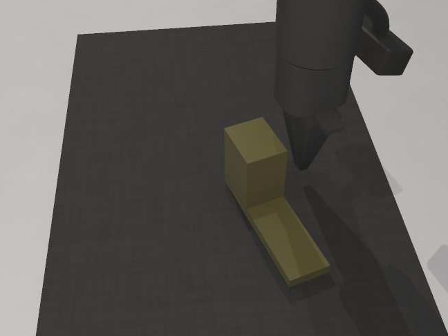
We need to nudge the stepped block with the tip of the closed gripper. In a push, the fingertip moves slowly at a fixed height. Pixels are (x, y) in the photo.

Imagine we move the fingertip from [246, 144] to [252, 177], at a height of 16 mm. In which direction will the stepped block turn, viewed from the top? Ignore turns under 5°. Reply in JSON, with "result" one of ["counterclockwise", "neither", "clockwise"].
{"result": "neither"}
